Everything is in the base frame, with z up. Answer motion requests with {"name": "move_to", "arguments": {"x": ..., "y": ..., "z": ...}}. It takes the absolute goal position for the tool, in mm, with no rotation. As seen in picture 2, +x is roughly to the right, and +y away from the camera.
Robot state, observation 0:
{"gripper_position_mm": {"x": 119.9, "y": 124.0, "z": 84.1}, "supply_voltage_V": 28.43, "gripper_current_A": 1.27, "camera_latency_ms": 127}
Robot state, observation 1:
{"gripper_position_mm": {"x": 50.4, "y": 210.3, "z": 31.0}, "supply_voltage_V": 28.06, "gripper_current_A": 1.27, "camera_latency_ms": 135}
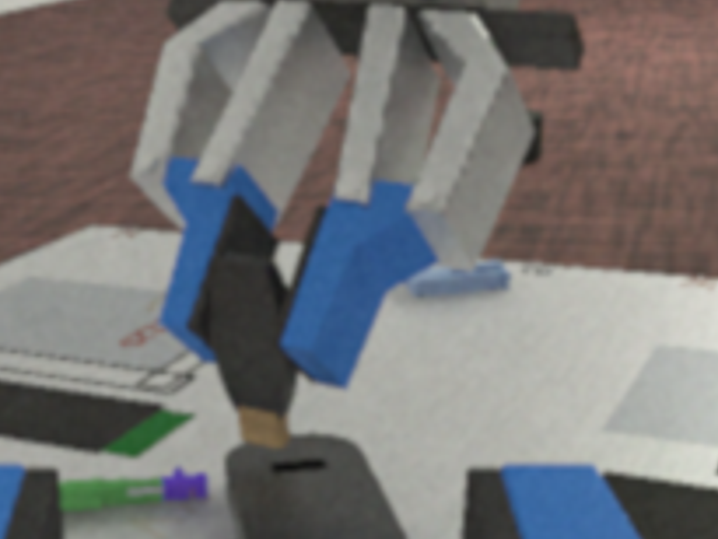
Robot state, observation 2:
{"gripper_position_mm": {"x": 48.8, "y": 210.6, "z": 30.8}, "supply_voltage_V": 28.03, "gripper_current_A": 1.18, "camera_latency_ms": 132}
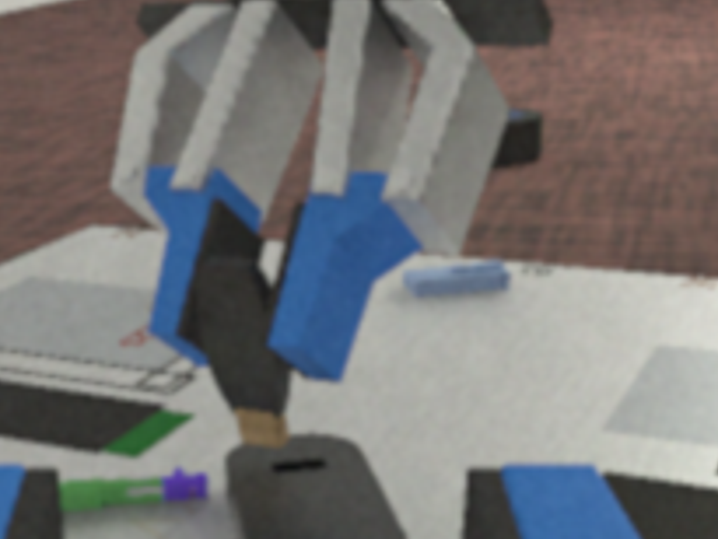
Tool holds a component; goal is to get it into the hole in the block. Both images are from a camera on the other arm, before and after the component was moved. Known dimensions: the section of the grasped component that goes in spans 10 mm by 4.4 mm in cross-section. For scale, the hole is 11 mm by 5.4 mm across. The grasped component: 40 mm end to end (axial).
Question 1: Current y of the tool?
210.6
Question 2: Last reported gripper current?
1.18 A
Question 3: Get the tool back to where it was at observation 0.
{"name": "move_to", "arguments": {"x": 119.9, "y": 124.0, "z": 84.1}}
